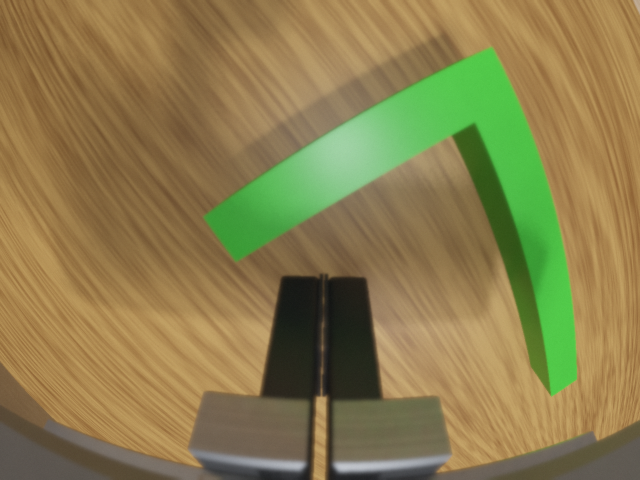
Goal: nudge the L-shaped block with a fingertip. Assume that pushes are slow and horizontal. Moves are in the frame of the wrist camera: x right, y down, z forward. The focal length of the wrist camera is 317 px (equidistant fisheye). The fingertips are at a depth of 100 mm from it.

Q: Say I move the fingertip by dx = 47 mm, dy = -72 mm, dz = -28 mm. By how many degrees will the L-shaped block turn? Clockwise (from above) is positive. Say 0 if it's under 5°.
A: 32
